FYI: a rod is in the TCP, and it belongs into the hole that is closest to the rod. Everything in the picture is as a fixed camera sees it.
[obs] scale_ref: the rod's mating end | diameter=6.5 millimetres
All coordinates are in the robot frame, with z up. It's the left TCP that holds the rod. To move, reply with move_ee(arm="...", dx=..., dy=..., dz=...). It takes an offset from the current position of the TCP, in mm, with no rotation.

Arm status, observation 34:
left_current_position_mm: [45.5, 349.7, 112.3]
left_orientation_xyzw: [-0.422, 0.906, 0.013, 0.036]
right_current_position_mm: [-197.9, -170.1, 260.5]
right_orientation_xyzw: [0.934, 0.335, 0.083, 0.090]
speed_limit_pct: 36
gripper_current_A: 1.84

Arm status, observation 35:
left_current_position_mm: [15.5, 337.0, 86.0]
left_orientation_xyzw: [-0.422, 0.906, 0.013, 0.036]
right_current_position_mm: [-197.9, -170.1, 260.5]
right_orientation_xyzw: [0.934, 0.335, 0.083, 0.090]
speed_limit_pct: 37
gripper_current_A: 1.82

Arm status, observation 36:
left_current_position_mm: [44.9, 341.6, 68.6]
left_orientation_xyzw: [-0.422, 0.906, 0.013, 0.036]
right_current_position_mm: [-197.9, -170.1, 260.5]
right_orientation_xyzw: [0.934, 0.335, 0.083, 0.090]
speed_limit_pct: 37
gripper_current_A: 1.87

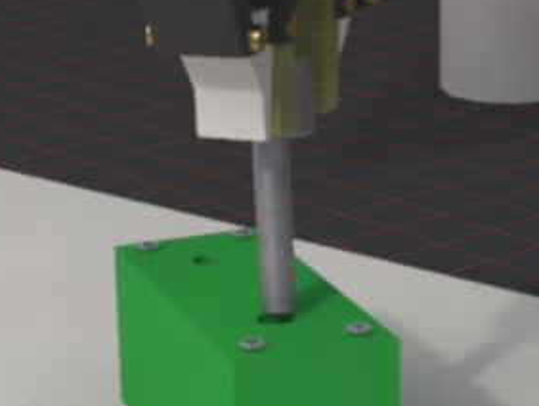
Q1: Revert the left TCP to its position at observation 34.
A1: move_ee(arm="left", dx=0.6, dy=8.1, dz=43.7)
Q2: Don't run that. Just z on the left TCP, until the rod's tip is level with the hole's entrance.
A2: move_ee(arm="left", dx=0.0, dy=0.0, dz=-0.6)
